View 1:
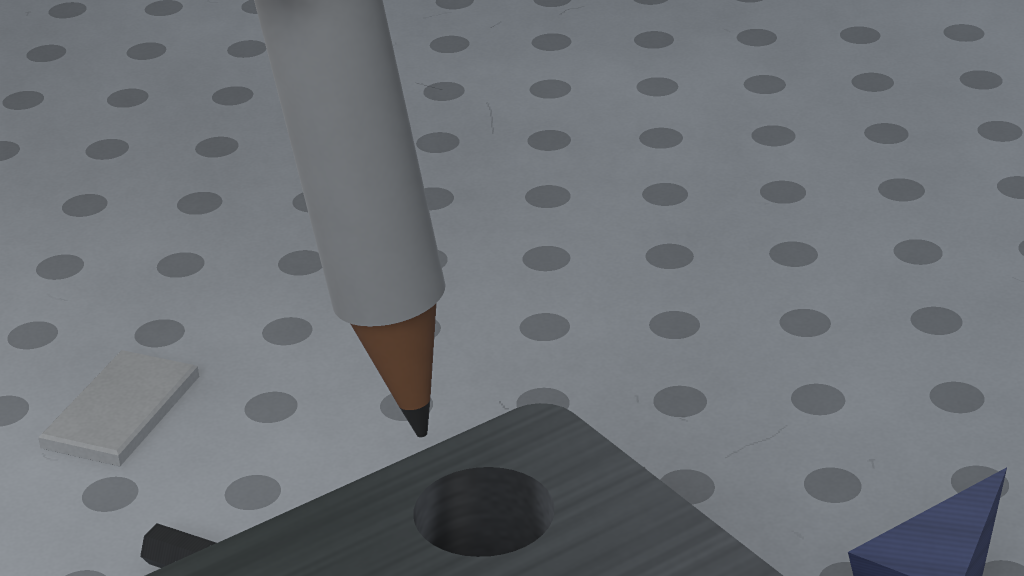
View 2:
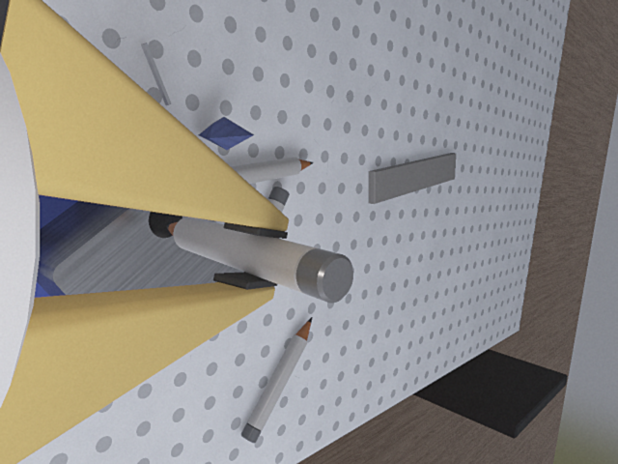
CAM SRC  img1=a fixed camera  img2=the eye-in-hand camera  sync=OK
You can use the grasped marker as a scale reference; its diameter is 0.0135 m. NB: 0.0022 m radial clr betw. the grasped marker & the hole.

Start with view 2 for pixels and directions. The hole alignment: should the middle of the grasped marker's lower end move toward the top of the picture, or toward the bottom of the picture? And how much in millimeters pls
3.0 mm up
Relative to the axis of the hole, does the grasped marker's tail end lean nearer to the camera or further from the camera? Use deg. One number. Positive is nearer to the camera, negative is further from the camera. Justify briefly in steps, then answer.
If it were straight, the grasped marker would be seen about 33° from end-on
It's seen about 25° from end-on
Its tail end leans 33 - 25 = 8° nearer to the camera, so its leading end points further from the camera
Final answer: 8
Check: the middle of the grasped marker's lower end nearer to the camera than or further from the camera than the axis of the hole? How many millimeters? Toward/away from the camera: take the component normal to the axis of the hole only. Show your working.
View 2: leading end at x=168, y=226, hole at x=166, y=219
View 1: leading end at x=422, y=434, hole at x=483, y=510
Let g be the gap along the axis, d the offset away from view 2's camera, and s the offset downward in view 2
s ≈ 3.0 mm
In view 2 it looks 1.6 mm out along the axis: 0.54 g + 0.84 d - 0.01 s = 1.6
In view 1 it looks 9.7 mm out along the axis: 0.78 g - 0.22 d - 0.59 s = 9.7
Solving: g = 12.9 mm, d = -6.4 mm
Final answer: 6.4 mm nearer
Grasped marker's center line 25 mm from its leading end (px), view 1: x=380, y=259
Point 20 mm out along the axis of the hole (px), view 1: x=476, y=380
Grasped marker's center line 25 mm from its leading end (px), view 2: x=194, y=234
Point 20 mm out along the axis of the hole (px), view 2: x=191, y=225
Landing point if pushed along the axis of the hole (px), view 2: x=152, y=222
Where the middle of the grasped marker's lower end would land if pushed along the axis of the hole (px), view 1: x=428, y=516
